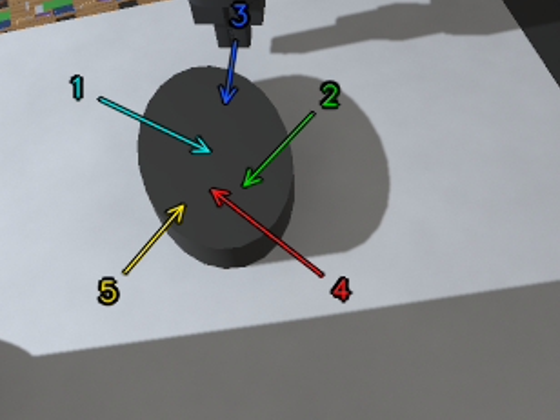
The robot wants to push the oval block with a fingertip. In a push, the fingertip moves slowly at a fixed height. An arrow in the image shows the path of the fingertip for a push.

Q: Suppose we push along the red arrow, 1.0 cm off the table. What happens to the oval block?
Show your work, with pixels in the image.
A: The push goes from [321, 274] to [212, 190].
In the image, it goes mostly left.
The center of mass is at [217, 160].
The push's line passes below the center of mass.
Pushing left, below the center of mass, turns it clockwise.
Answer: It slides, and turns clockwise by about 20° (seen from above).
